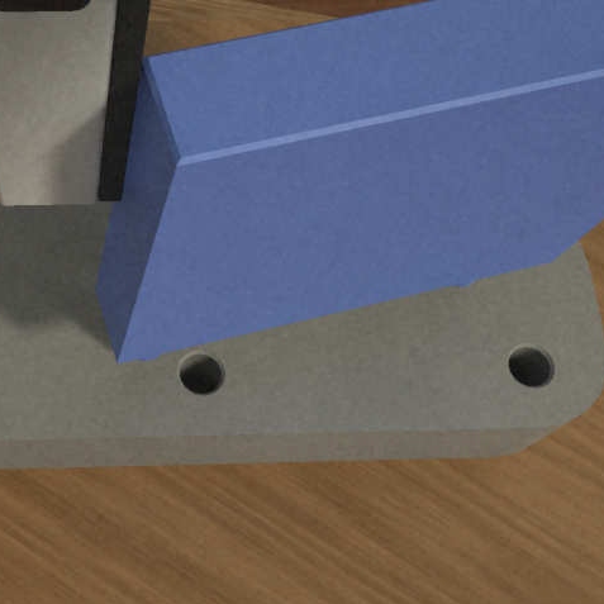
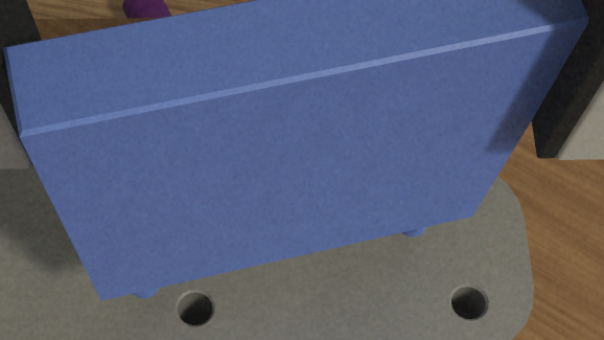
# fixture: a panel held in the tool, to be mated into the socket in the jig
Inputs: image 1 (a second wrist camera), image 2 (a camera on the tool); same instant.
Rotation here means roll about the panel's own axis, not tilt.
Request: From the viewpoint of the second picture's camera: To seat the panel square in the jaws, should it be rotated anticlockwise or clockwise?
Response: clockwise
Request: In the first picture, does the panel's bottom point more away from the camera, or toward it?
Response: away
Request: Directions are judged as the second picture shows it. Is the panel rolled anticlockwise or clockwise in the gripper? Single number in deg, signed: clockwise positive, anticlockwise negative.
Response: -12.9
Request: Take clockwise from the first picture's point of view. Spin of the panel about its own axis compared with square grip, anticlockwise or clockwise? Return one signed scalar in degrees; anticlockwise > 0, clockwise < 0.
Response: 12.9
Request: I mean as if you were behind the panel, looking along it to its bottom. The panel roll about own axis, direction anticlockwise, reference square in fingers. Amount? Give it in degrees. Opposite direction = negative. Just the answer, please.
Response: 12.9
